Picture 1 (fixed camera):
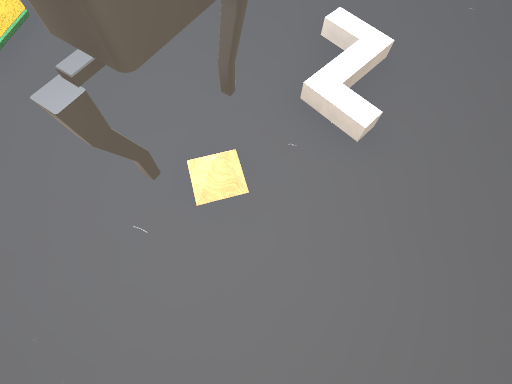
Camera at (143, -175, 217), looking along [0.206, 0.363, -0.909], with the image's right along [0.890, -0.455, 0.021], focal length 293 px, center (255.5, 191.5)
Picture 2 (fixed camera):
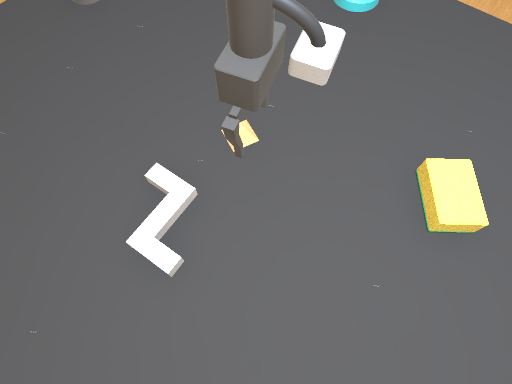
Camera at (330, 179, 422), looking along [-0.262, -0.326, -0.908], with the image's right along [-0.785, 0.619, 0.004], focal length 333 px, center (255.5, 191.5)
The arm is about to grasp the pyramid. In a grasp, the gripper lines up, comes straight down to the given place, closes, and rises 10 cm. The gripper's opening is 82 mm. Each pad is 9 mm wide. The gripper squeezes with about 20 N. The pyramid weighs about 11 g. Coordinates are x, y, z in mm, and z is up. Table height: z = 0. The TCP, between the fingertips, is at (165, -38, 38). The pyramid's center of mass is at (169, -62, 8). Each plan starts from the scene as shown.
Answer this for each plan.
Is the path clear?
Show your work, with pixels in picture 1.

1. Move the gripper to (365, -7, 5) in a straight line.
Path of the gripper's tip: (193, 129) to (370, 55)
Height above the table: 38 mm to 5 mm
After 139 mm, a finger hits the Z-shaped steel piece at (349, 46).
Answer: No.

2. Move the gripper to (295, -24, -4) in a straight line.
Path of the gripper's tip: (193, 129) to (319, 97)
Height above the table: 38 mm to -4 mm
After 39 mm, a finger hits the pyramid at (209, 157).
Answer: No.
